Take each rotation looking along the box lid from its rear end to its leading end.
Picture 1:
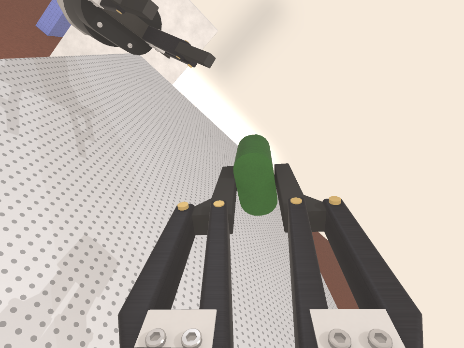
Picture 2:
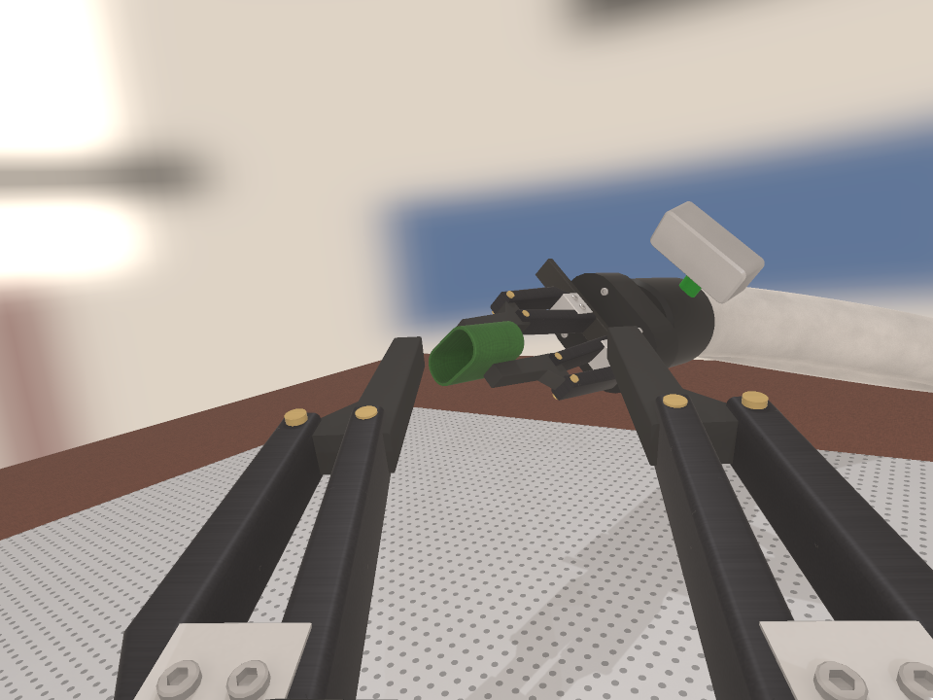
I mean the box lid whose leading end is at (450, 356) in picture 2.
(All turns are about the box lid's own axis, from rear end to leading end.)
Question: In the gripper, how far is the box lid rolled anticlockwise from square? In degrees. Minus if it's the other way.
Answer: 7

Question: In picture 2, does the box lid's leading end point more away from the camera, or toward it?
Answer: Toward

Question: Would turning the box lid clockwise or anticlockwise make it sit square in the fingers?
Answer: Clockwise
